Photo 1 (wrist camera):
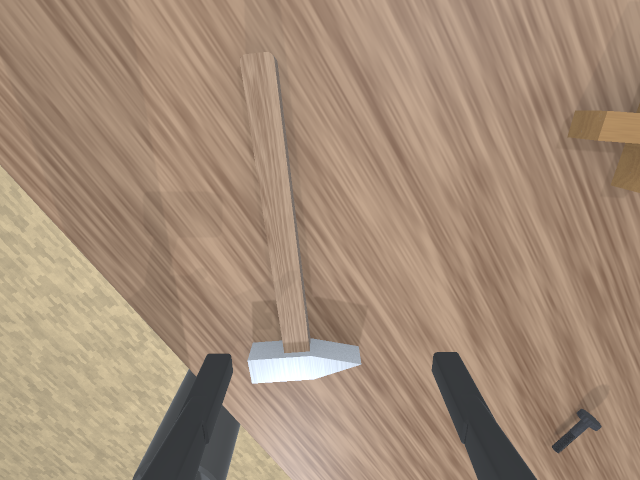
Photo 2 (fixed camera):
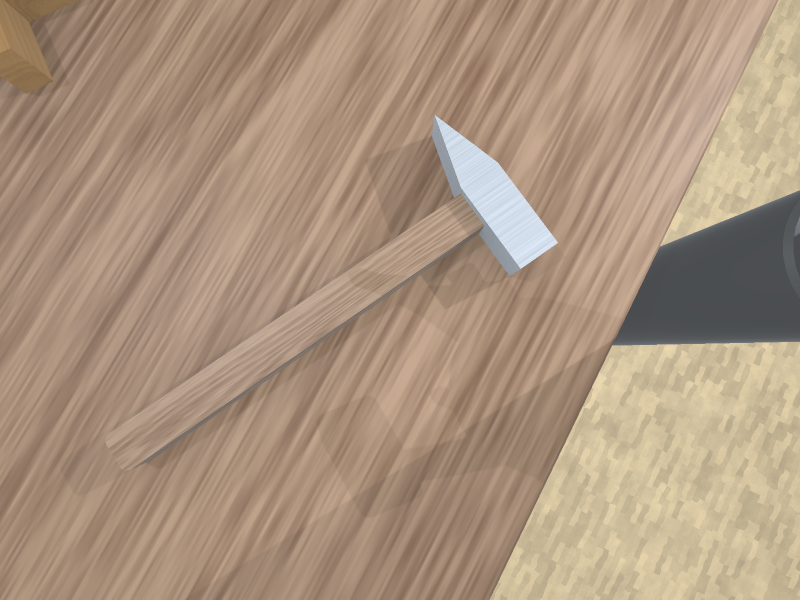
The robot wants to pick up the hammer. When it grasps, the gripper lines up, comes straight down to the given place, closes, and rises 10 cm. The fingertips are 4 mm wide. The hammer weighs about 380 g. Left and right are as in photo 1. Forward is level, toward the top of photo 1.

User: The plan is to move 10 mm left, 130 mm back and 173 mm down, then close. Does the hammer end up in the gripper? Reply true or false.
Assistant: false

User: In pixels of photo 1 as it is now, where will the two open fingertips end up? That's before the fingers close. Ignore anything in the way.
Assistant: (281, 351) and (345, 351)
